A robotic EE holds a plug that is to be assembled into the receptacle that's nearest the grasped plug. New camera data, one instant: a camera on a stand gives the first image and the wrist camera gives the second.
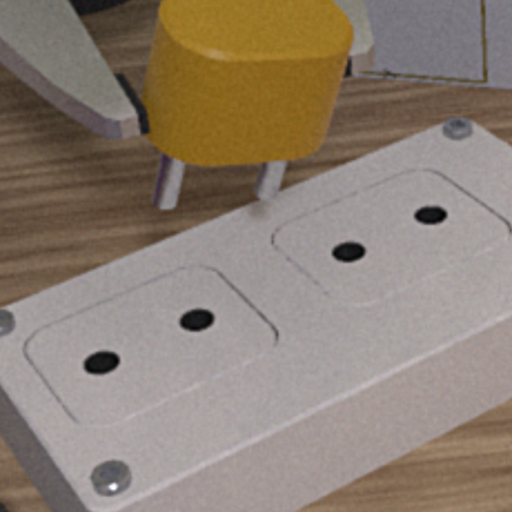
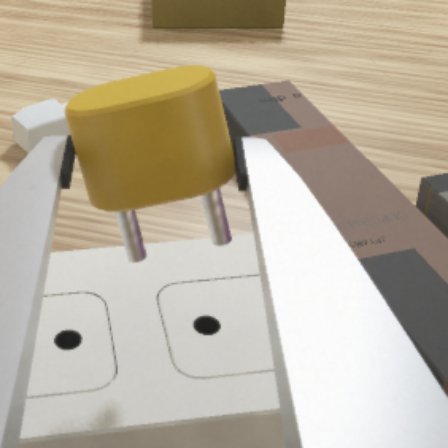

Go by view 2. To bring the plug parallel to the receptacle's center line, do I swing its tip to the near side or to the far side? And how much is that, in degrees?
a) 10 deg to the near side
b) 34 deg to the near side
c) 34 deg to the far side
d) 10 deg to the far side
d

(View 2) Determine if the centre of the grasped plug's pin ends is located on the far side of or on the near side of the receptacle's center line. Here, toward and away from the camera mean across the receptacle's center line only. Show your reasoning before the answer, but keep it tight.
View 2: tip at (180, 251), receptacle at (246, 321)
View 1: tip at (214, 198), receptacle at (150, 341)
Let g be the gap along the axis, d the offset away from view 2's camera, and s the offset to the right in view 2
s ≈ -15.8 mm
In view 2 it looks 13.0 mm out along the axis: 0.73 g + 0.68 d + 0.04 s = 13.0
In view 1 it looks 21.9 mm out along the axis: 0.78 g - 0.62 d - 0.06 s = 21.9
Solving: g = 23.1 mm, d = -4.7 mm
So: near side

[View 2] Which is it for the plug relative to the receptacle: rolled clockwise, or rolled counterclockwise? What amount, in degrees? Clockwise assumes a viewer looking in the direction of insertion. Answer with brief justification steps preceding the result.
Across its tip, its midline runs from (129, 261) to (232, 240)
Matched to the receptacle, that would run from (129, 265) to (230, 237)
So it's rolled about 10° clockwise
So: 10 deg clockwise

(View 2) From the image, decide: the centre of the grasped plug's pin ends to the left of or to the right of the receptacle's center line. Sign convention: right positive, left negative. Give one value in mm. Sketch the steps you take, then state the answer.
Tip at (180, 251), receptacle at (246, 321)
Gap along the axis ≈ 23.1 mm
Pushed straight in, it lands at (177, 329)
Its miss has a component of 67.8 px left
Scale that way ≈ 4.29 px/mm
Offset = 67.8 / 4.29 = 15.8 mm
So: -15.8

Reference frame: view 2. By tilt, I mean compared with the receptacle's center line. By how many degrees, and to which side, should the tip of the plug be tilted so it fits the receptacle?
15° to the left

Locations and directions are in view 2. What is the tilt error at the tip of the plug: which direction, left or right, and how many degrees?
Right, 15°

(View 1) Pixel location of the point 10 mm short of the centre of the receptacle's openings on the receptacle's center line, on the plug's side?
(142, 296)

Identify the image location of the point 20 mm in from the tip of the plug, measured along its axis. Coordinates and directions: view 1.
(236, 107)

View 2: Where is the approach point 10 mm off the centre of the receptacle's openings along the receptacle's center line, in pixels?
(248, 288)

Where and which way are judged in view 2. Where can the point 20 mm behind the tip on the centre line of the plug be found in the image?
(158, 168)

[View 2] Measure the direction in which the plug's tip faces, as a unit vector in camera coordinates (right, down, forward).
[0.25, 0.93, 0.26]

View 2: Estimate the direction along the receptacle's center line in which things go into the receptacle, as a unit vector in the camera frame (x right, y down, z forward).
[0.01, 0.88, 0.47]

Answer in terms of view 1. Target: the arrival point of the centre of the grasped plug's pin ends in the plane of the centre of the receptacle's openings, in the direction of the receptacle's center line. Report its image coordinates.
(229, 304)

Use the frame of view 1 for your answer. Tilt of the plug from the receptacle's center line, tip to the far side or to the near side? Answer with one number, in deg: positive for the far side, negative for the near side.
+8

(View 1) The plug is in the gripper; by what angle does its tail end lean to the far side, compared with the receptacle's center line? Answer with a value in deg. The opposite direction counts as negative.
-8

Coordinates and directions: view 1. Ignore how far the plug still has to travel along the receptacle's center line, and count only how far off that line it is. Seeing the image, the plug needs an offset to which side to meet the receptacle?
The left
